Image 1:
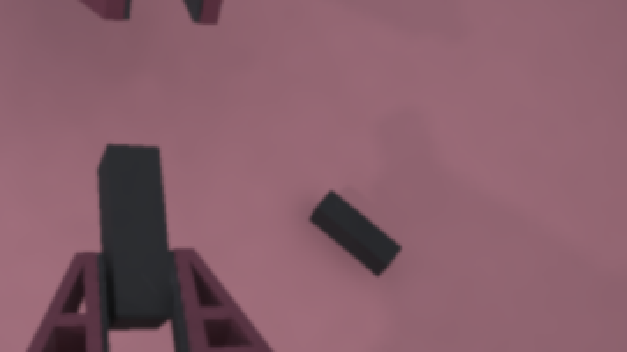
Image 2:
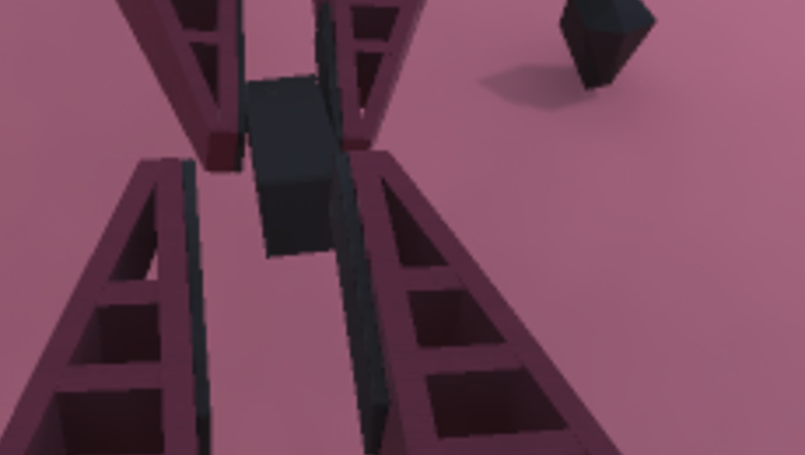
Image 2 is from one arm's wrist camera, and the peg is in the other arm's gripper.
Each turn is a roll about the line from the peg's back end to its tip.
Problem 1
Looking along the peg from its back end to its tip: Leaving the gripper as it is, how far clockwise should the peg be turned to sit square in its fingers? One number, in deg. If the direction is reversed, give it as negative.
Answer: -10

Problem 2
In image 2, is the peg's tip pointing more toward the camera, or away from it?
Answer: toward

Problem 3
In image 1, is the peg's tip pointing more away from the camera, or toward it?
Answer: away
